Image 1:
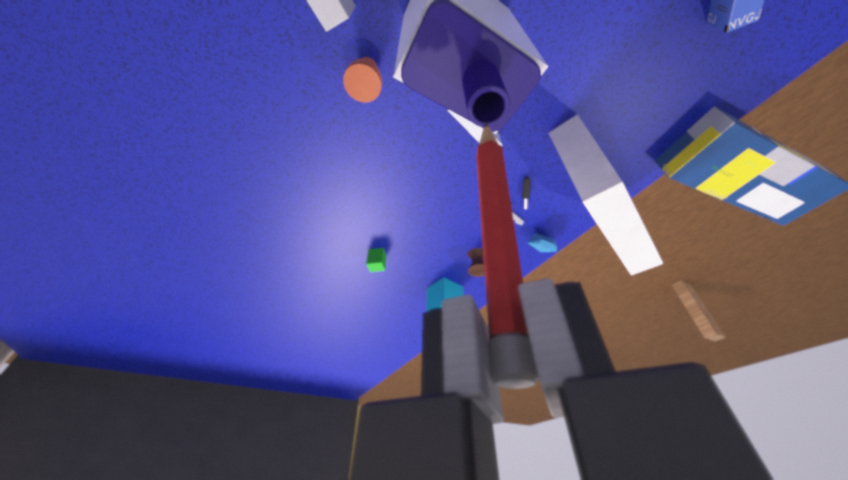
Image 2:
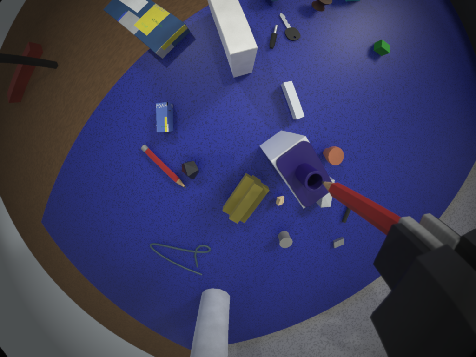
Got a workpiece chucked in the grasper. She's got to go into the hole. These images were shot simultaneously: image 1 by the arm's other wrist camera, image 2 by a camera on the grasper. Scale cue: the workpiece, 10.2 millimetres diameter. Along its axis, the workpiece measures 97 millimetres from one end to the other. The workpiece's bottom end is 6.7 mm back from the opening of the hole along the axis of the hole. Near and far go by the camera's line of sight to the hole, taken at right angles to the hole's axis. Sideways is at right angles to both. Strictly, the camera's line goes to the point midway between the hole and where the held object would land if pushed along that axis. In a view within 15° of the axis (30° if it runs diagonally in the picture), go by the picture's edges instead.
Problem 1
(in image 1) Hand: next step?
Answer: Tilt the workpiece's back end 4° right and 3° to the near side, pivoting on its leading end. Shift the workpiece 2.7 mm right and 2.3 mm to the near side. Then guide it straight in.
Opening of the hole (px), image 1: [488, 108]
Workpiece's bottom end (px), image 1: [485, 123]
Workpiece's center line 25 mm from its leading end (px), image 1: [490, 163]
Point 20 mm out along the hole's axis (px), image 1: [496, 133]
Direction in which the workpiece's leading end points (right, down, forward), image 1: [0.04, -0.80, 0.60]
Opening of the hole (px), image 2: [315, 181]
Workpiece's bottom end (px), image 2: [322, 181]
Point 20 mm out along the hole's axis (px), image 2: [325, 191]
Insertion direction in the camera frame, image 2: [0.01, -0.28, 0.96]
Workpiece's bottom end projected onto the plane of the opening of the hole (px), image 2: [318, 179]
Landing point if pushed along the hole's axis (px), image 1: [483, 115]
